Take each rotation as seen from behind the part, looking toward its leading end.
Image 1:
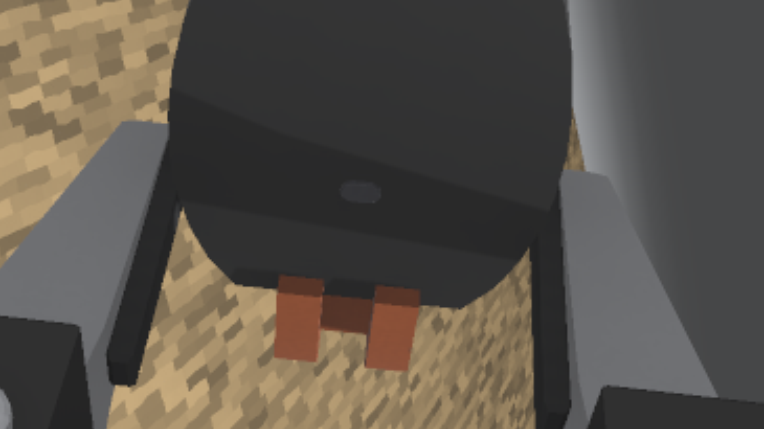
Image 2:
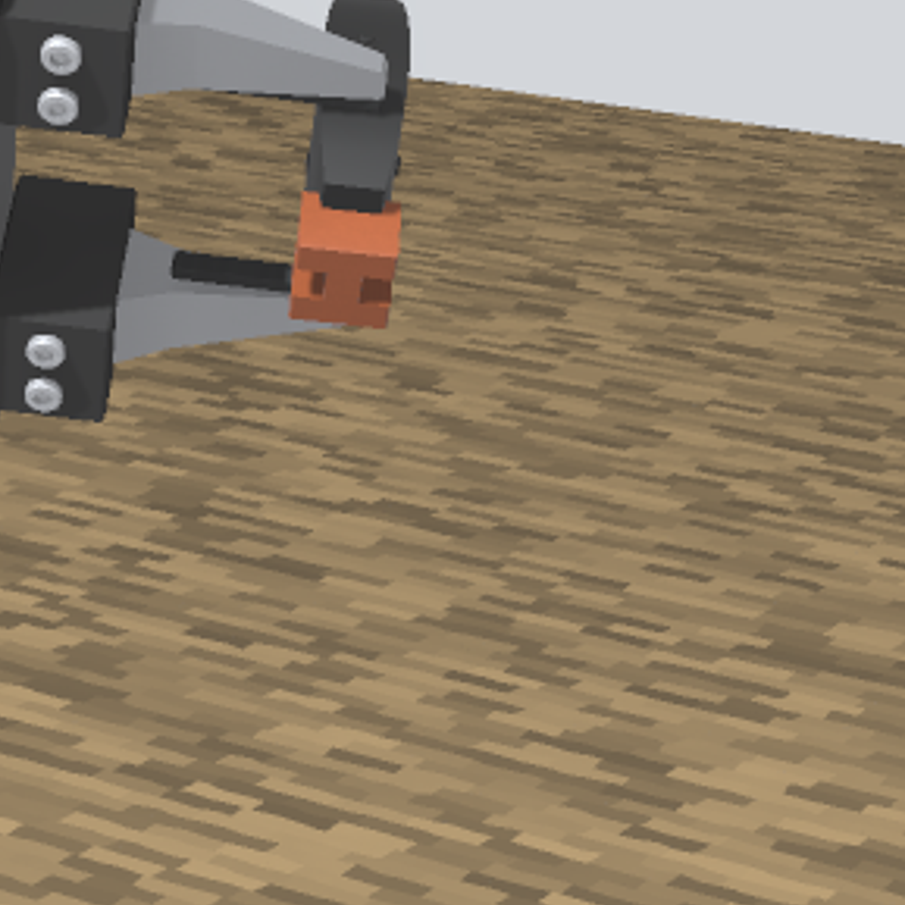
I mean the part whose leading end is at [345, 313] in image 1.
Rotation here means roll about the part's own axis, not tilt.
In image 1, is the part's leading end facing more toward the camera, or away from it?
away
